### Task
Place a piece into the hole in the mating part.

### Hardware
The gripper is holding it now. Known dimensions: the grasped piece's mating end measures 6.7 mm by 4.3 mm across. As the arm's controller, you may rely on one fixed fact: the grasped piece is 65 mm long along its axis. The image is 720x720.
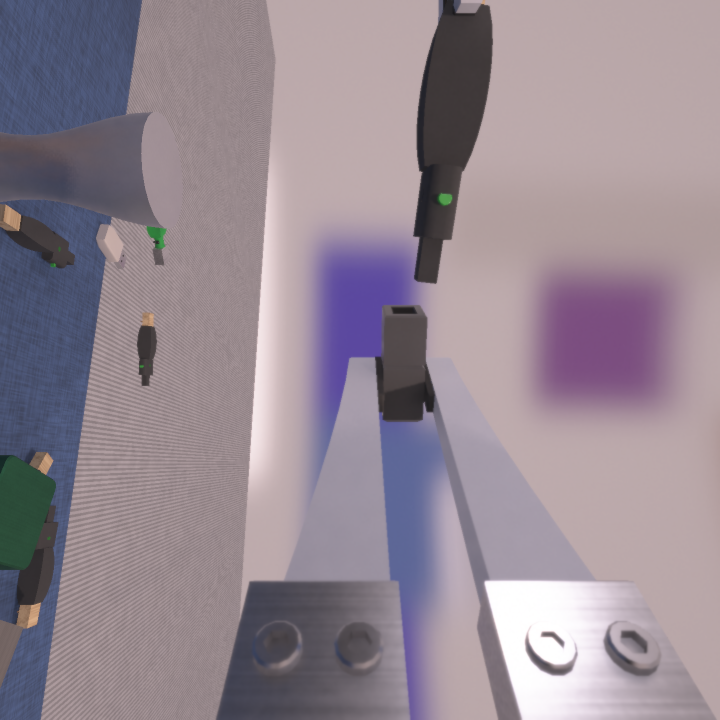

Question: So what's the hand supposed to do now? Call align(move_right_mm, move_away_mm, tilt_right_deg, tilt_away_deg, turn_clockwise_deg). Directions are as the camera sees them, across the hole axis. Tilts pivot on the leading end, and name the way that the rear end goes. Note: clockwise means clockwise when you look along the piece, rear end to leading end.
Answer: align(-4.4, -9.0, -6, -5, 0)
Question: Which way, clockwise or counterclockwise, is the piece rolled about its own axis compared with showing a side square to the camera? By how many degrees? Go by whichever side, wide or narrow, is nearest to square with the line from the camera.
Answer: Counterclockwise, 9°
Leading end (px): (424, 281)
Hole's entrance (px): (403, 310)
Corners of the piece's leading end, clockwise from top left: (413, 279), (431, 281), (436, 284), (417, 281)
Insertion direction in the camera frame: [0.00, 0.95, 0.32]
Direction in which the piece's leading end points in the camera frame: [-0.11, 0.96, 0.25]
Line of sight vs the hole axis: 77°
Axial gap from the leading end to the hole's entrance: 4.7 mm
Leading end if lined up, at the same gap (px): (404, 288)
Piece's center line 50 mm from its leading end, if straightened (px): (436, 22)
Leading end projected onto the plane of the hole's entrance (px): (423, 301)
